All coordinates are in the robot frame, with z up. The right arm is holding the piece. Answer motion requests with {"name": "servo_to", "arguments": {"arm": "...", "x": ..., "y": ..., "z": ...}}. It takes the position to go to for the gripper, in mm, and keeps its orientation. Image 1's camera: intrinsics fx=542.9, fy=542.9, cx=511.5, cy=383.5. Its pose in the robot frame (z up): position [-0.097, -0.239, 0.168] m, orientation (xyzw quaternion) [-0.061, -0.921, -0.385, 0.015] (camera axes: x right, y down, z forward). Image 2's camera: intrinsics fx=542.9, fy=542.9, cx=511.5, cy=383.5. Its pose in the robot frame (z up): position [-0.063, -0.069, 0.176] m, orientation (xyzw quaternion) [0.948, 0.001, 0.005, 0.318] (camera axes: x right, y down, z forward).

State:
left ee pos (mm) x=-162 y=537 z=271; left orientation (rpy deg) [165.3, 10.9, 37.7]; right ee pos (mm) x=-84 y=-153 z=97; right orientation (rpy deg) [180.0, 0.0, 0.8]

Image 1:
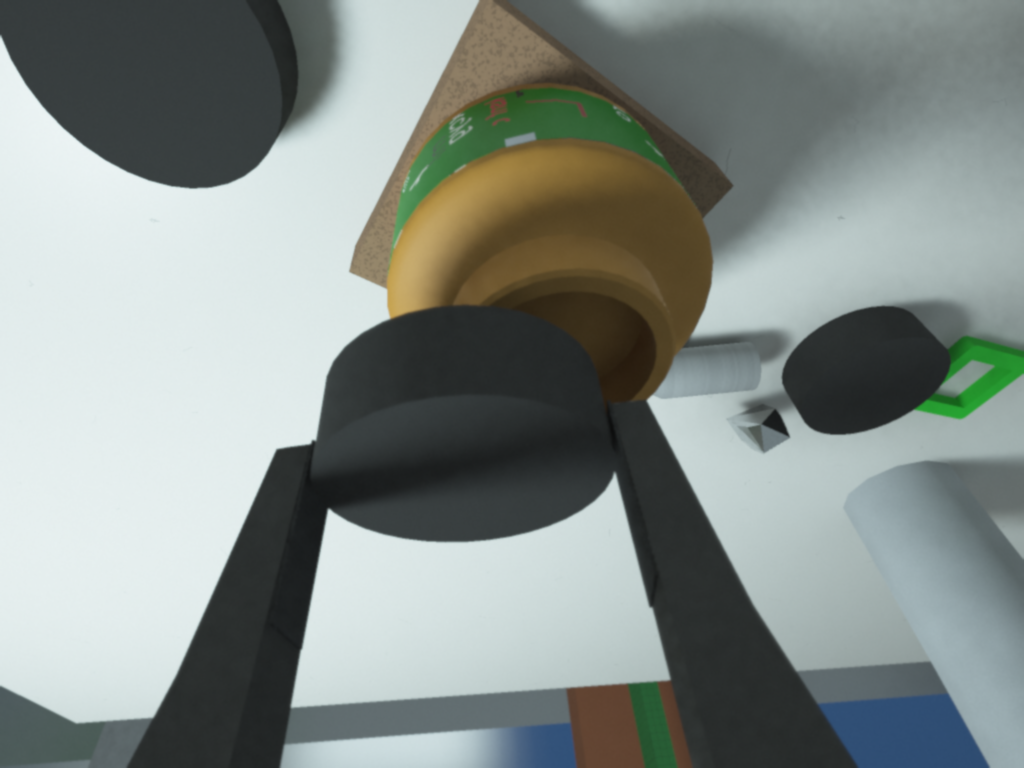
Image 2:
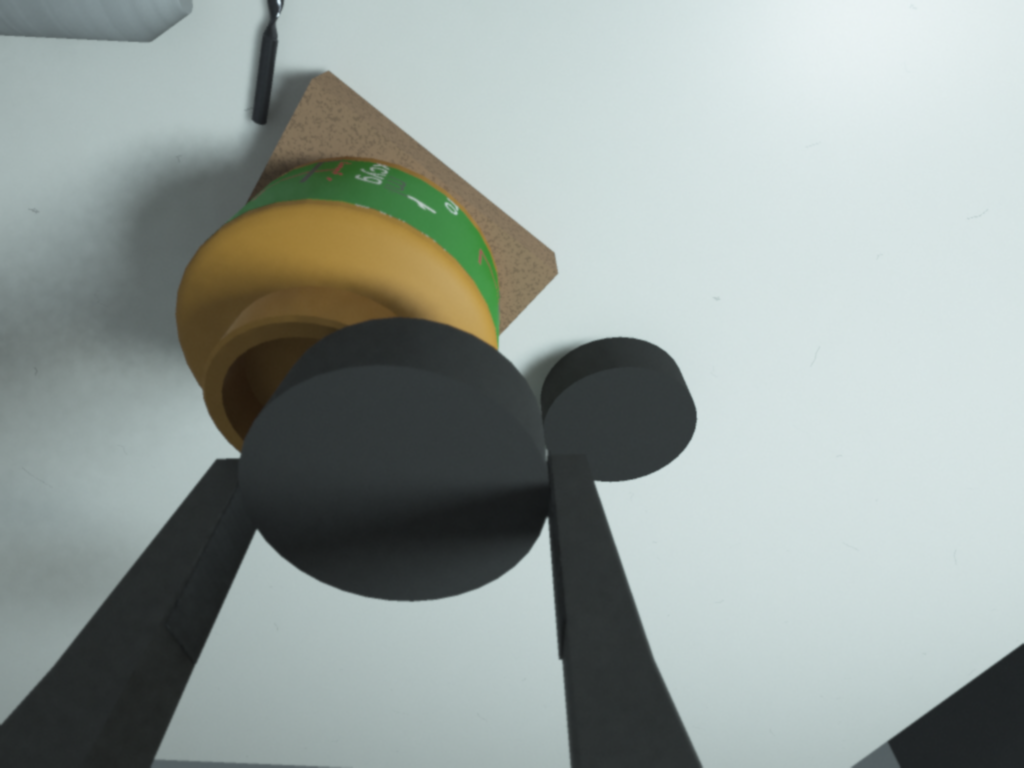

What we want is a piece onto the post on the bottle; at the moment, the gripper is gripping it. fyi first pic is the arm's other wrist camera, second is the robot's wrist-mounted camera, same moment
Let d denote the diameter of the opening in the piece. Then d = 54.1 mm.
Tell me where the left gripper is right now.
x=-162 y=537 z=271

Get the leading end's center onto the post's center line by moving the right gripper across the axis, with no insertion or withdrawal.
{"name": "servo_to", "arguments": {"arm": "right", "x": -107, "y": -152, "z": 97}}
